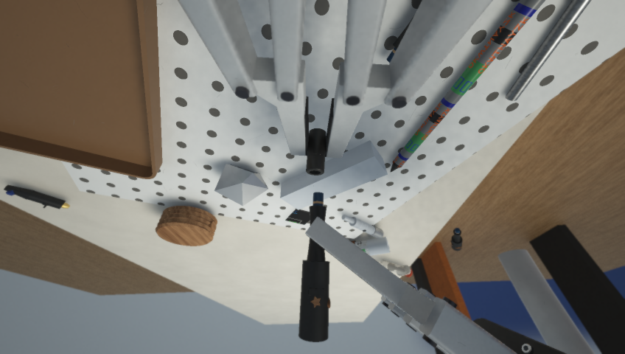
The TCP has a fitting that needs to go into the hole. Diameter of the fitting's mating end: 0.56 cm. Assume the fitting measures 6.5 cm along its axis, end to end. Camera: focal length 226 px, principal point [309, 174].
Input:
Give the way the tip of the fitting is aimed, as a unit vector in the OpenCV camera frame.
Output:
[0.05, -0.95, 0.31]
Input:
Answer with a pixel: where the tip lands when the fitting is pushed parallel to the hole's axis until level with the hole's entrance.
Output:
[319, 176]
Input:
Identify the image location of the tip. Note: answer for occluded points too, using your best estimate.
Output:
[318, 193]
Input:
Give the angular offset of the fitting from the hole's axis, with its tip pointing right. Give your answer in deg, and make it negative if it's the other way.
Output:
-1
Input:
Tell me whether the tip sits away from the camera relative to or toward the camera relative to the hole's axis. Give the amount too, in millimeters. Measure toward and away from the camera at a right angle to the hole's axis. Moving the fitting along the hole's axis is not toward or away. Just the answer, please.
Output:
away, 5.1 mm
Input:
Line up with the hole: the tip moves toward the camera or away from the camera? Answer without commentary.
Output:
toward
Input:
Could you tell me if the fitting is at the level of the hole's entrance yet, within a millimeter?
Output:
no
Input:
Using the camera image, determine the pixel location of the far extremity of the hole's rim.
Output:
[314, 174]
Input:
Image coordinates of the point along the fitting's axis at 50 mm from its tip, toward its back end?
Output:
[314, 298]
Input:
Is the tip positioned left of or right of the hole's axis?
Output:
right
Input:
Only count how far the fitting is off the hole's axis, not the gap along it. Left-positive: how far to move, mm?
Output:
2.5 mm
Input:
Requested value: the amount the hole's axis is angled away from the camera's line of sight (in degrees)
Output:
69°
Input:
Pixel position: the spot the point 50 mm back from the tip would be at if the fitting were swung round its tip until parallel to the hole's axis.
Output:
[312, 299]
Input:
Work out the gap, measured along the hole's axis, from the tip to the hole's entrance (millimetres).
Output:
9.8 mm
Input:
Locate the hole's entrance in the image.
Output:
[315, 172]
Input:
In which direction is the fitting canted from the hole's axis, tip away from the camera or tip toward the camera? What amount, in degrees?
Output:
toward, 2°
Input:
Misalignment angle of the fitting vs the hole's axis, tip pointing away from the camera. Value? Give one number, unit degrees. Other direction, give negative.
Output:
-2
